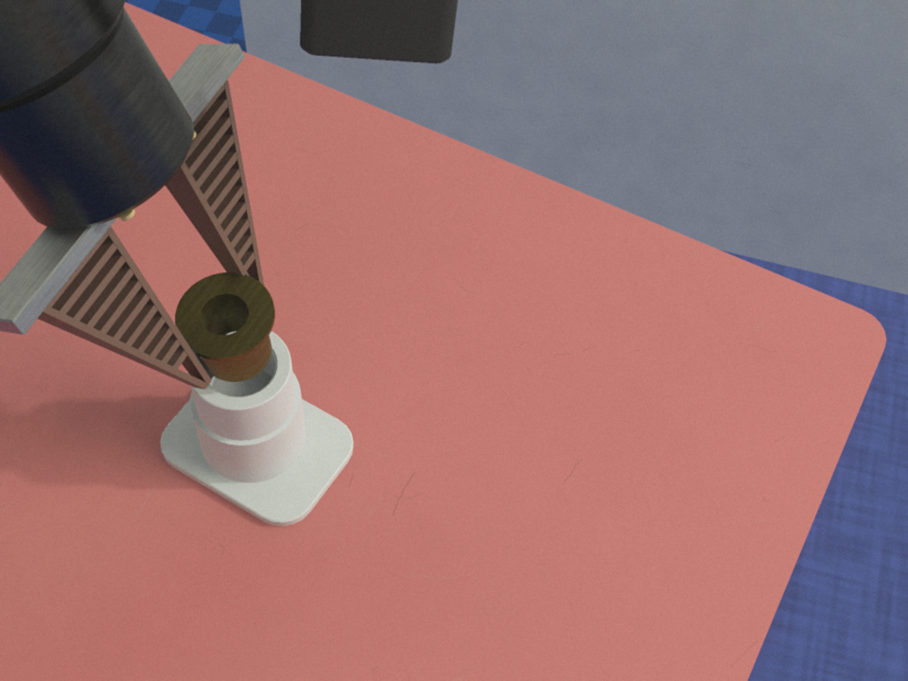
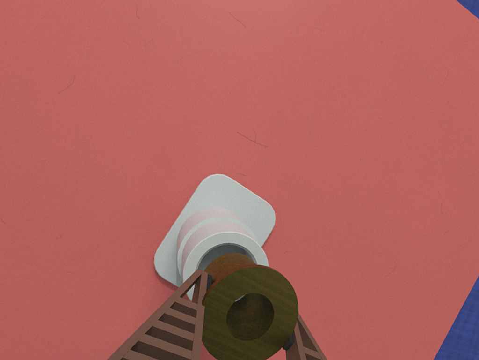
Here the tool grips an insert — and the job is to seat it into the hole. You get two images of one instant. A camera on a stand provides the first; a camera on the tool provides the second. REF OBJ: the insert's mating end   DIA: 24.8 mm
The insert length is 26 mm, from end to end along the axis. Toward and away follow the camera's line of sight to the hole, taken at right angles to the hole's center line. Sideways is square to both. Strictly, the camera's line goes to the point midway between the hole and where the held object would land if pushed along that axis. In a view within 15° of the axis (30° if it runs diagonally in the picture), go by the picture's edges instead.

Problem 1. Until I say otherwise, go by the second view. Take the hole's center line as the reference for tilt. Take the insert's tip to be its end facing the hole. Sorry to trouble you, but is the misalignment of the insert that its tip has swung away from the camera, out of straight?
No

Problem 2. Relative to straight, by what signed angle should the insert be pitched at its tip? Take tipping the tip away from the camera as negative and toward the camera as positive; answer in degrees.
-4°

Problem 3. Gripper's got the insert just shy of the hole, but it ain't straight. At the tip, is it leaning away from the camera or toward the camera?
Toward

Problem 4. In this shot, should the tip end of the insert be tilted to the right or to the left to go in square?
It should be tilted to the right.

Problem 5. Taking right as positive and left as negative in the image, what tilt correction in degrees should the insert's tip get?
3°
